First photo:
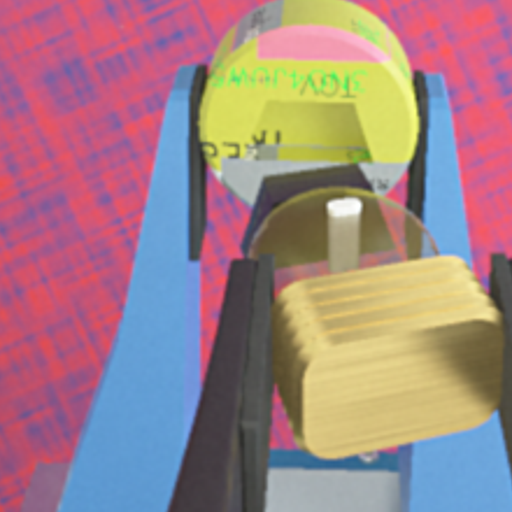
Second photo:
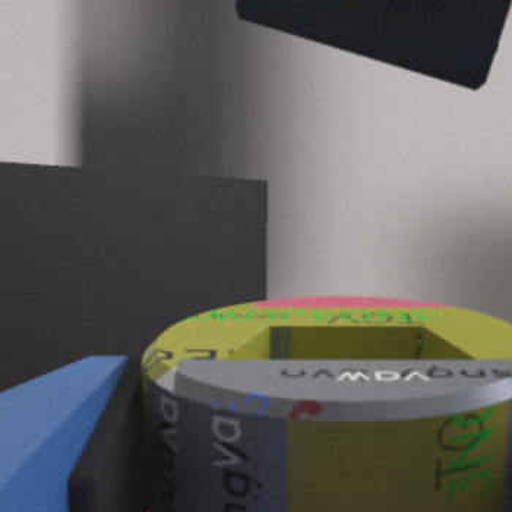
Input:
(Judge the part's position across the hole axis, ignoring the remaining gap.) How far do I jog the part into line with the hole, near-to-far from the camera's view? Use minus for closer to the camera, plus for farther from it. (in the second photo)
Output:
-2.3 mm
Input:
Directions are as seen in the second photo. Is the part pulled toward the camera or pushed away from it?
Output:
pushed
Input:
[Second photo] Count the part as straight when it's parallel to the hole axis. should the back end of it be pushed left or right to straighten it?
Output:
left
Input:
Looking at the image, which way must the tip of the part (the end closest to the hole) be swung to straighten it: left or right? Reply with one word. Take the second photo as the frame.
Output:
right
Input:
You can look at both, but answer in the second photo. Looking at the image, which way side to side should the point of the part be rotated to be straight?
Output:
Right
